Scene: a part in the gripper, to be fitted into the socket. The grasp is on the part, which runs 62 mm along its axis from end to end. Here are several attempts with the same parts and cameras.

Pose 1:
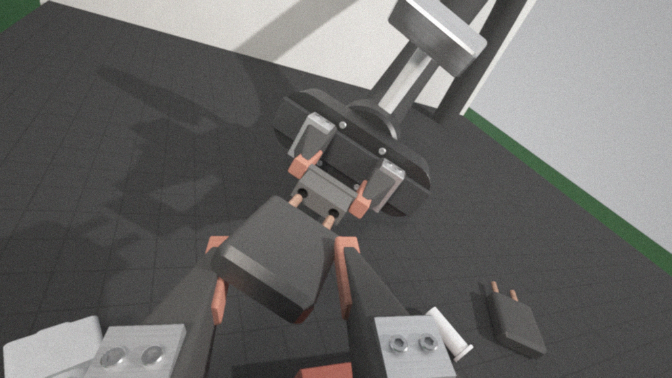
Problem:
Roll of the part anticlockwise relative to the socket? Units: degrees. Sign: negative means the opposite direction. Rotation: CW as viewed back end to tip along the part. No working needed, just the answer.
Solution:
0.0
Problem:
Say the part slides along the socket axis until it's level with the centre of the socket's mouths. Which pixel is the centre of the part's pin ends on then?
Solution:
(317, 203)

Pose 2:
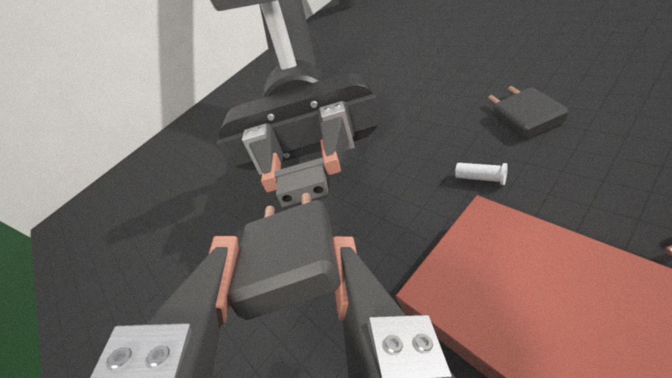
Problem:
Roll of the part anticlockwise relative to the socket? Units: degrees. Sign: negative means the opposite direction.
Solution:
2.7
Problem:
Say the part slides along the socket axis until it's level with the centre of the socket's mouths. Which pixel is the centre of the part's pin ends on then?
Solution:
(288, 176)
